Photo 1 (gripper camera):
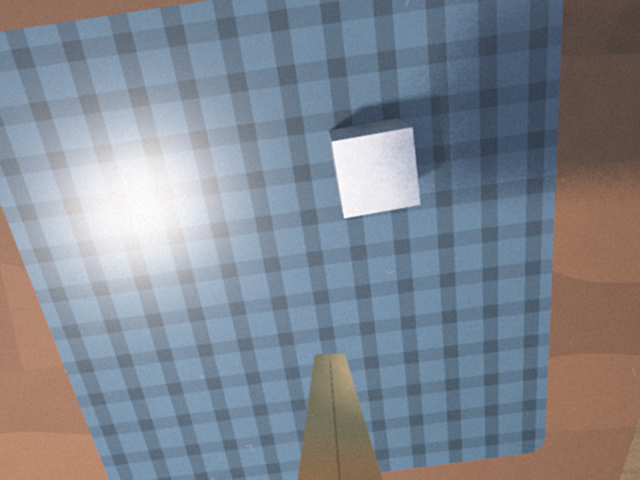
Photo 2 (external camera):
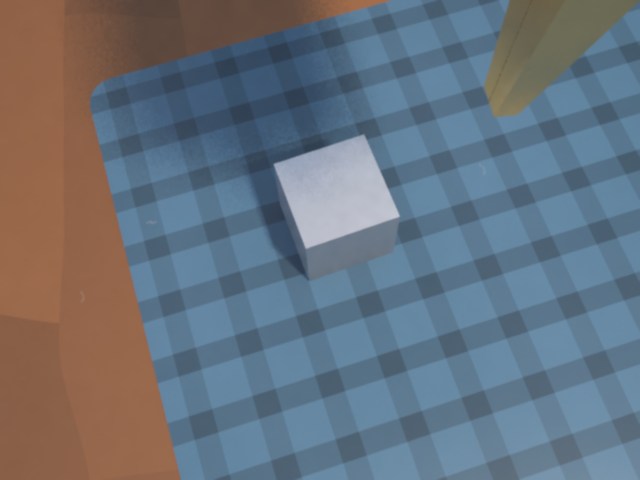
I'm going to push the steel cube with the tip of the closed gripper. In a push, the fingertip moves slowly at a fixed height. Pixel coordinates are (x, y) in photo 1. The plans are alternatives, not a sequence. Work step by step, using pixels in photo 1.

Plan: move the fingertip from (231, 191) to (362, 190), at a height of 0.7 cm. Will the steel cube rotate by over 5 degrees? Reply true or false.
Center of mass: (372, 166)
Looking along the push, its line passes 1.3 cm right of the center of mass.
Pushing on the right turns it counterclockwise.
Answer: true

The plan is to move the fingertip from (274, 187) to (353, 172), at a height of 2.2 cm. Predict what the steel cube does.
Center of mass: (372, 166)
The line of the push goes through the center of mass.
That leaves almost no lever to turn it.
Answer: It slides along with almost no turn.
